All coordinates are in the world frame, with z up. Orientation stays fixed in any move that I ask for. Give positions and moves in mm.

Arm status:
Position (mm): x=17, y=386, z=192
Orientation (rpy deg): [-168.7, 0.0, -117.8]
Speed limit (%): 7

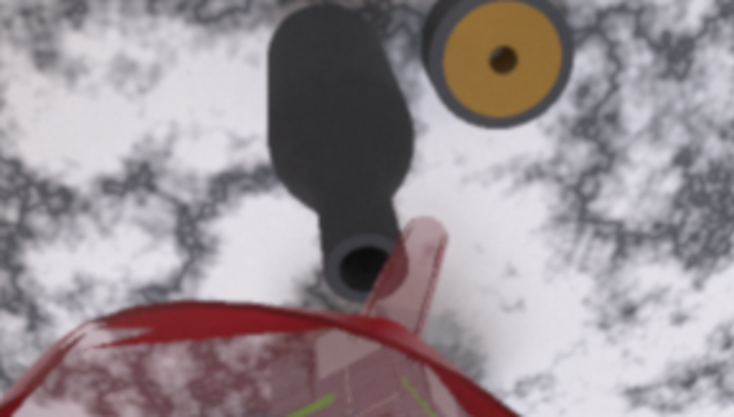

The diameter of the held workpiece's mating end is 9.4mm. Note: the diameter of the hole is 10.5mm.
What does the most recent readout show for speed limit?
7%

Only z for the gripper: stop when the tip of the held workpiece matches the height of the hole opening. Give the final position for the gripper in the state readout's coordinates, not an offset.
x=17, y=386, z=180
